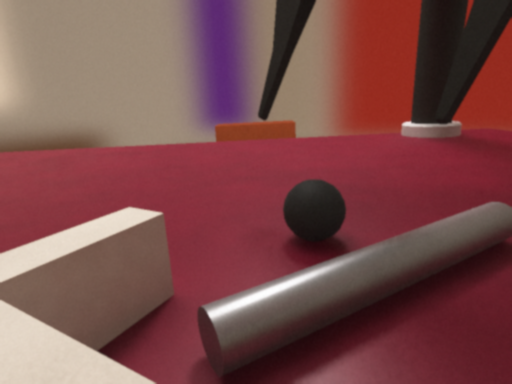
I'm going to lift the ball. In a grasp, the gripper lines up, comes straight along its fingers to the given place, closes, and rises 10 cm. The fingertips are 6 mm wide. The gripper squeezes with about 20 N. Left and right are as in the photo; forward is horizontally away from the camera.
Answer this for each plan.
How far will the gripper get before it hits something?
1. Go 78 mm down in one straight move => About 41 mm
